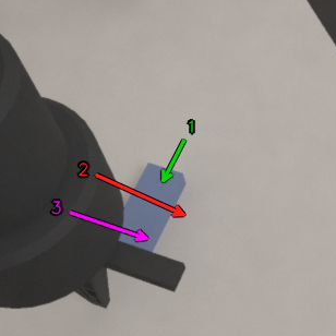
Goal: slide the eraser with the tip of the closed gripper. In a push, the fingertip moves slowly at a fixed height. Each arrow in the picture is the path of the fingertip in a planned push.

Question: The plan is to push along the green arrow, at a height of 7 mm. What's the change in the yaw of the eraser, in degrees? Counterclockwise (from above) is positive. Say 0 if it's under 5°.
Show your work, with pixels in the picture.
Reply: The push goes from (183, 140) to (163, 180).
In the picture, it goes mostly down.
The center of mass is at (146, 212).
The push's line passes through the center of mass.
Pushing down, through the center of mass, slides it with almost no turn.
Answer: 0
